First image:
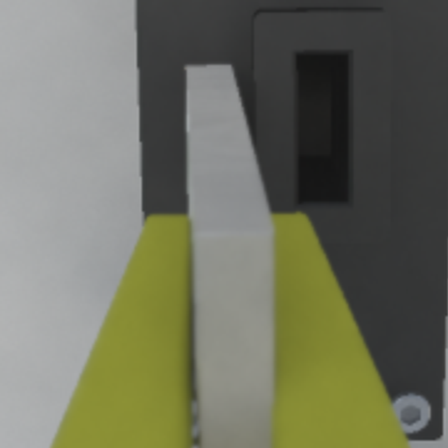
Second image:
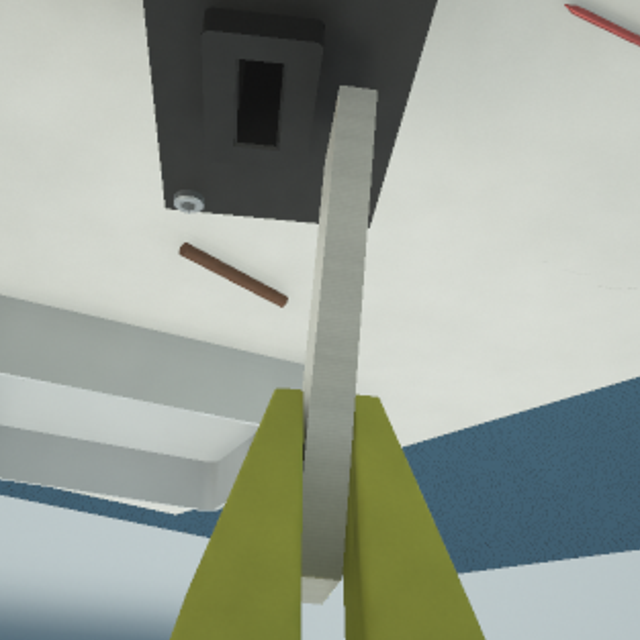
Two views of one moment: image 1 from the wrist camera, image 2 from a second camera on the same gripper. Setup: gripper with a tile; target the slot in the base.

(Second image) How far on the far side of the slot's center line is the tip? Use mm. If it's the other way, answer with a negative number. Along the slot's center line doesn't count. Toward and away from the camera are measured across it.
0.4

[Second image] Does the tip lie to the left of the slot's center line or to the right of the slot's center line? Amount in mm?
15.7 mm right

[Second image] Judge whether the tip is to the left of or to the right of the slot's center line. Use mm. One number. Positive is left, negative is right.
-15.7

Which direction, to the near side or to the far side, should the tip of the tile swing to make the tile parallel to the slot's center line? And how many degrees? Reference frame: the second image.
1 degree to the near side

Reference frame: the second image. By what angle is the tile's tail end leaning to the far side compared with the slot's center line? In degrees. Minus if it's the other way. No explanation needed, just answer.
-1

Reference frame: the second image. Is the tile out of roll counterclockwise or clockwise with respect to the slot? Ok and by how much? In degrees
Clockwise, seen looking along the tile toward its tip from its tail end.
0 degrees
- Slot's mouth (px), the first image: (323, 129)
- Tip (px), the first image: (209, 137)
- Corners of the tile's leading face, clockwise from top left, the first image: (185, 65), (231, 64), (232, 207), (188, 208)
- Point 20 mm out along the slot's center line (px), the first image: (335, 161)
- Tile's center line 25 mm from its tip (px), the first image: (215, 183)
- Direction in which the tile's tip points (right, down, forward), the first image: [-0.02, -0.26, 0.96]
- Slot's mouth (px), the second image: (258, 108)
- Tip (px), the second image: (349, 128)
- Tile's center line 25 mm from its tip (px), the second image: (338, 252)
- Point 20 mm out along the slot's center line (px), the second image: (249, 206)
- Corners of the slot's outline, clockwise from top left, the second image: (238, 61), (283, 66), (275, 148), (236, 144)
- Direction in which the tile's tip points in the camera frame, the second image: [0.09, -0.91, 0.40]
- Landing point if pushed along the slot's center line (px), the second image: (350, 116)
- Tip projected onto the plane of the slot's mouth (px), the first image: (209, 134)
